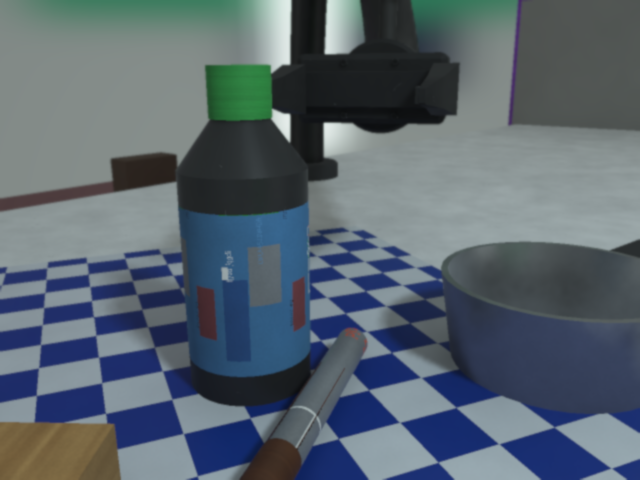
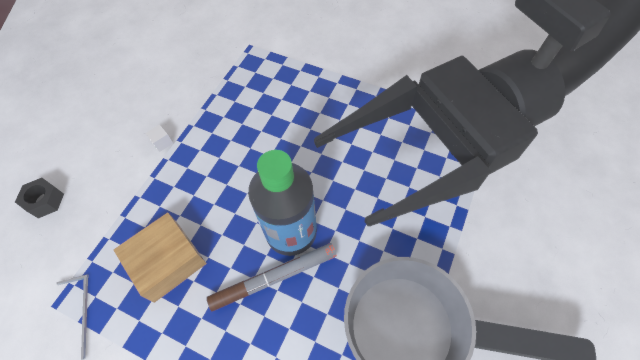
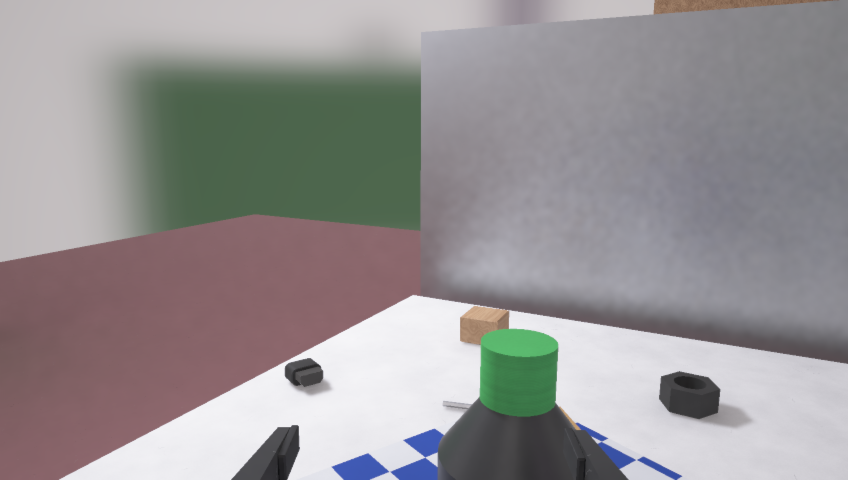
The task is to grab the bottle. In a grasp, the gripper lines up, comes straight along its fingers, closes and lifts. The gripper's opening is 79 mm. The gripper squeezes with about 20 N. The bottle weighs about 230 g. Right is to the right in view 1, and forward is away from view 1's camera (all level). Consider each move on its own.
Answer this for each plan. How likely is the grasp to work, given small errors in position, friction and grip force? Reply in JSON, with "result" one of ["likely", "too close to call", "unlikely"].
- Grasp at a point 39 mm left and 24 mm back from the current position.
{"result": "unlikely"}
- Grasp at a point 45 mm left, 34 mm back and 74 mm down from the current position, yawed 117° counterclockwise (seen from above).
{"result": "likely"}
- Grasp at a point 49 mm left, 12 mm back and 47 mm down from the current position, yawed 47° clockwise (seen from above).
{"result": "unlikely"}
